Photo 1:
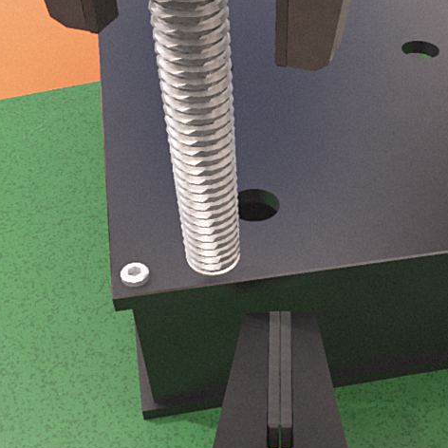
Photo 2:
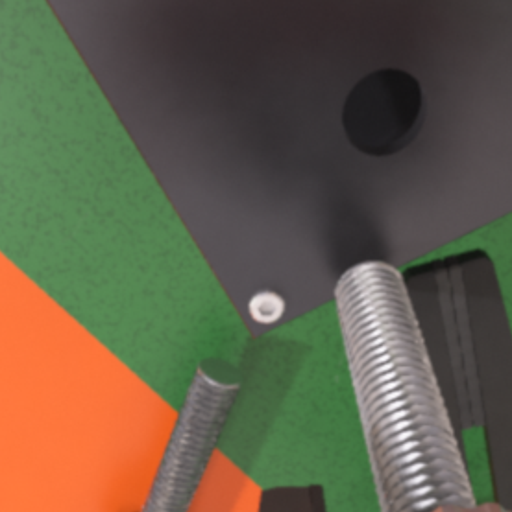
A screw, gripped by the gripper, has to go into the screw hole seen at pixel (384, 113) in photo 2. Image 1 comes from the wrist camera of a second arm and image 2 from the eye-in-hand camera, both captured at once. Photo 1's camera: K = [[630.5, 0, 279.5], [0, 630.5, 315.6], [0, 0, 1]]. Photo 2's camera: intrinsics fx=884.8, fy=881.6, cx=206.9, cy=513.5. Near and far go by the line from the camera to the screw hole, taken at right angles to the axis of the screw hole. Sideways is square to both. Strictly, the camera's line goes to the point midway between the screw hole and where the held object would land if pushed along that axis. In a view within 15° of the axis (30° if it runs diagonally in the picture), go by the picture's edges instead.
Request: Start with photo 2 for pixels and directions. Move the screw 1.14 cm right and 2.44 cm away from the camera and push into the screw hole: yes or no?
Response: No. That move goes the wrong way. Tilt the screw's rear end 4.6 degrees toward the camera, pivoting on its tip. Shift the screw 1.14 cm right and 2.44 cm toward the camera. Then push it straight in.

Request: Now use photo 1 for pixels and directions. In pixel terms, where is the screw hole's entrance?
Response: (254,204)

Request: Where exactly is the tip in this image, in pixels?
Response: (213,256)

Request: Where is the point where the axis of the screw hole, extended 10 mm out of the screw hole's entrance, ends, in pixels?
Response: (253,172)

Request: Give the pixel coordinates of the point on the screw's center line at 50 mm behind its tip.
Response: (192,41)

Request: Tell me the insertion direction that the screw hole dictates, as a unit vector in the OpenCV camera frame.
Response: [-0.02, 0.66, 0.75]

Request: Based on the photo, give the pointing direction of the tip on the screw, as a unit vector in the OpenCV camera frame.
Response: [-0.02, 0.59, 0.80]

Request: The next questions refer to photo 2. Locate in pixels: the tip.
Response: (368,290)

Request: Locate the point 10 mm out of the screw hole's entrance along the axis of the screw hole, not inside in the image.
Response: (394,135)

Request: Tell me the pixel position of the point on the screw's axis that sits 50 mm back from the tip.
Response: (424,497)

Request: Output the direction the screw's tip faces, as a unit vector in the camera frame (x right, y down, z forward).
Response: [-0.02, -0.72, 0.69]

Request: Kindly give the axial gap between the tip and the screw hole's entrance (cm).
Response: 0.62 cm

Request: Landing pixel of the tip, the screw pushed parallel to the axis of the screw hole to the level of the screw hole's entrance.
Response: (363,273)

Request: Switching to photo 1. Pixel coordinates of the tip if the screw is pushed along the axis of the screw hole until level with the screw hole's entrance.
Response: (215,276)
